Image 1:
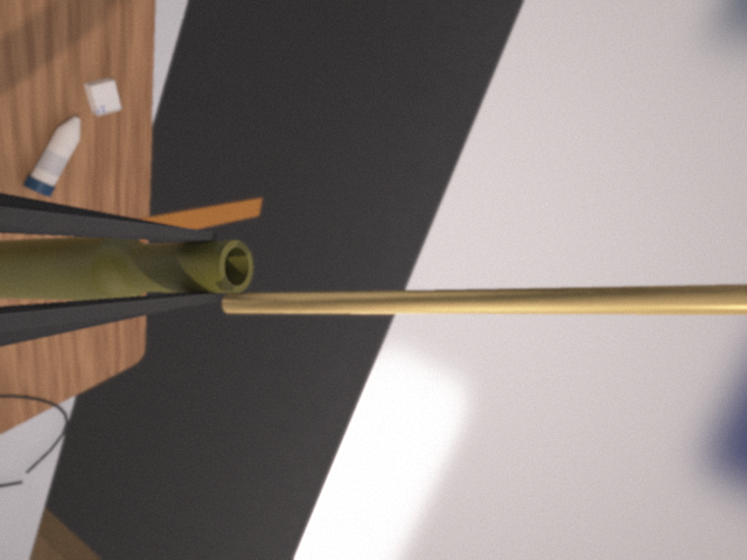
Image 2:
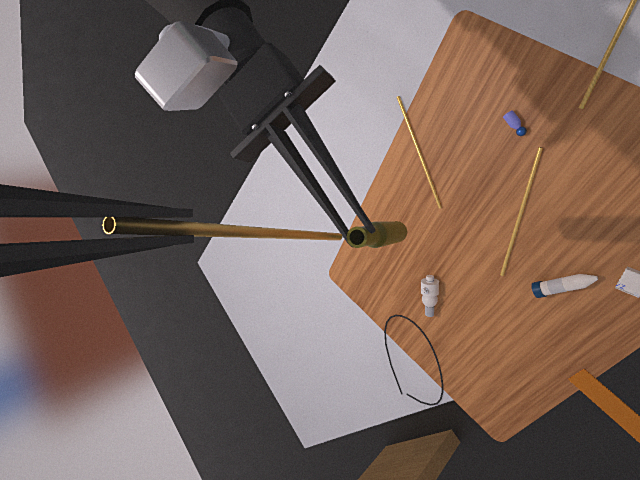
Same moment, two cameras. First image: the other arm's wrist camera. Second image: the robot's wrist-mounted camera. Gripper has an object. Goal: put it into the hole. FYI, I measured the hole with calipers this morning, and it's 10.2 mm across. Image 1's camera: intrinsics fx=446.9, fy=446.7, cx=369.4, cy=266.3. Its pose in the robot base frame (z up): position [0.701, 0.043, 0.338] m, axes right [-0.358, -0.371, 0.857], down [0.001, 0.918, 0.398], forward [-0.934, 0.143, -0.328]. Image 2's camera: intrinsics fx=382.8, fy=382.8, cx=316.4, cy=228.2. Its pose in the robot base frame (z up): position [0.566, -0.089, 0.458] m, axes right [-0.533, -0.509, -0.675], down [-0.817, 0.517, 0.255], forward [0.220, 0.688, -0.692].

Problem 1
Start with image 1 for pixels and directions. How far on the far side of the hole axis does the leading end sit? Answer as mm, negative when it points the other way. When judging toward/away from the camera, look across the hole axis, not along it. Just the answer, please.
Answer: -6.4

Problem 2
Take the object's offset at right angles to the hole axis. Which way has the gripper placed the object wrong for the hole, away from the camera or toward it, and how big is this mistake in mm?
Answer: Toward the camera, 6.4 mm.

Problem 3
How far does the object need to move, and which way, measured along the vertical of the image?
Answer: 9.4 mm toward the top

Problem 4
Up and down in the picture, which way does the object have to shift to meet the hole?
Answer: Up

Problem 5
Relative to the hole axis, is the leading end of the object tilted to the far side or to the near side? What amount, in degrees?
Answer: Far side, 3 deg

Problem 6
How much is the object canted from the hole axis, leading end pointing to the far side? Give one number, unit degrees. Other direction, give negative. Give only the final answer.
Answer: +3
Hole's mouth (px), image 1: (237, 266)
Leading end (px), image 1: (229, 303)
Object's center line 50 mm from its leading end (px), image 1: (421, 301)
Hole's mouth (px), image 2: (356, 237)
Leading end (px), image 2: (338, 236)
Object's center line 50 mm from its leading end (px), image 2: (305, 235)
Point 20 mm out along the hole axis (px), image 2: (346, 238)
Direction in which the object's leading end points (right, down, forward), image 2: [0.42, 0.04, 0.91]
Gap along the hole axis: 2.7 mm
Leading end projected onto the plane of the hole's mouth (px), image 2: (340, 236)
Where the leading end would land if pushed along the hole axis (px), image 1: (220, 303)
